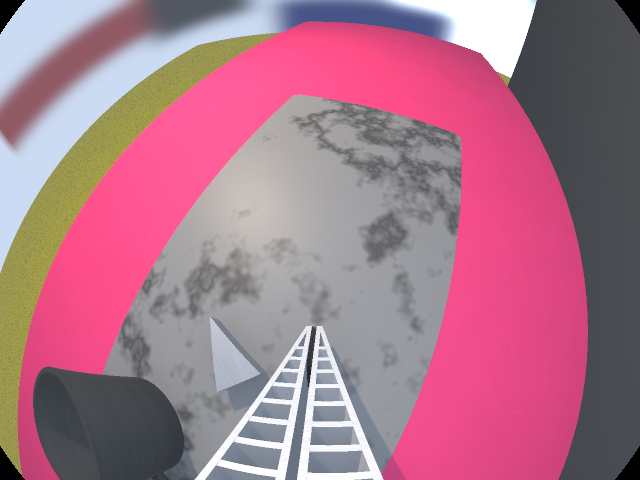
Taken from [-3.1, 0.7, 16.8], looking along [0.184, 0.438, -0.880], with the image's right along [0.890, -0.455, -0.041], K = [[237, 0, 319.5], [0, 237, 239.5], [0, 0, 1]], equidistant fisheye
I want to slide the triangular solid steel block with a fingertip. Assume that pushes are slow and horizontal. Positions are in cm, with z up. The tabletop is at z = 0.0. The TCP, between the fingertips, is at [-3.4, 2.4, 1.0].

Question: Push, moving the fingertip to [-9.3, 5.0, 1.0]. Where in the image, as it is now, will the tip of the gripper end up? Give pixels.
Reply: [222, 337]

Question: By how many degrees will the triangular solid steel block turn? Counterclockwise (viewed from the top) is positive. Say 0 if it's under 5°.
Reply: 19
